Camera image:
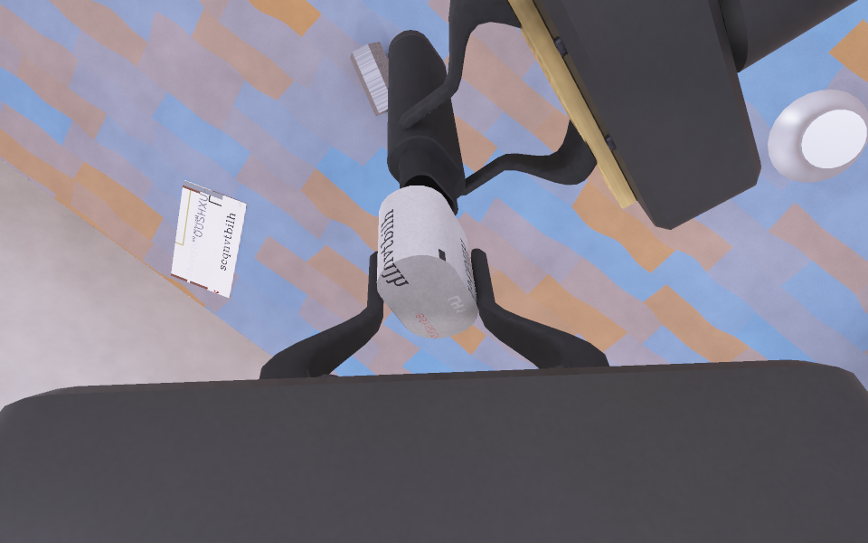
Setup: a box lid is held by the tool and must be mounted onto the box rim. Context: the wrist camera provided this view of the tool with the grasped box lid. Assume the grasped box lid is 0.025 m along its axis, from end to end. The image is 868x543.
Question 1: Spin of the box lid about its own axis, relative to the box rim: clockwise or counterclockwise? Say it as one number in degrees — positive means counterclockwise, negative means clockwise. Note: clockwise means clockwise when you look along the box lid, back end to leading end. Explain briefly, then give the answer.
Across its leading end, its midline runs from (393, 241) to (455, 215)
Matched to the box rim, that would run from (397, 244) to (452, 211)
So it's rolled about 10° clockwise
Answer: -10
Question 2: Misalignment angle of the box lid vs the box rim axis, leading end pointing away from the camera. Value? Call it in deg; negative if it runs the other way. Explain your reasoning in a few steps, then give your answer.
If it were straight, the box lid would be seen about 40° from end-on
It's seen about 39° from end-on
Its back end leans 40 - 39 = 1° closer to the camera, so its leading end points farther from the camera
Answer: 1
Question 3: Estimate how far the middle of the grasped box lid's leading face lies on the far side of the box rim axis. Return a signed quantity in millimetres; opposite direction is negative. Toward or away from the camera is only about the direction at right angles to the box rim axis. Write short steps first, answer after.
Leading end at (424, 228), box rim at (429, 199)
Gap along the axis ≈ 24.7 mm
Pushed straight on, it lands at (420, 174)
Its miss has a component of 25.4 px closer to the camera
Scale that way ≈ 2.74 px/mm
Offset = 25.4 / 2.74 = 9.3 mm
Answer: -9.3
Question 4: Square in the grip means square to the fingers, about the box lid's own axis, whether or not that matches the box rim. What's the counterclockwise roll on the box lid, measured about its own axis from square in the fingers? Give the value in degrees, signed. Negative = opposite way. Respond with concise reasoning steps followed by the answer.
Across its leading end, its midline runs from (393, 241) to (455, 215)
Square in the fingers, that would run from (389, 229) to (458, 227)
So it's rolled about 26° counterclockwise
Answer: 26
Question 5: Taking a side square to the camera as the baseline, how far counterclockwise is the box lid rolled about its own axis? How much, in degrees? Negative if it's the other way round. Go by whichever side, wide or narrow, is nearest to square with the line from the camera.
23
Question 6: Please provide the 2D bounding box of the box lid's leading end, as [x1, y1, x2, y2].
[379, 184, 466, 266]
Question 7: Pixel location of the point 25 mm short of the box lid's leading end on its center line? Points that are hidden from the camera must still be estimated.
(429, 299)
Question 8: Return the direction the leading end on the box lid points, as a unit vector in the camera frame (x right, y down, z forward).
[-0.06, -0.69, 0.72]
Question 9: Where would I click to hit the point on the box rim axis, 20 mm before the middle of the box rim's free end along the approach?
(433, 242)
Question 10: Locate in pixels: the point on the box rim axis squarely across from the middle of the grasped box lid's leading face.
(434, 254)
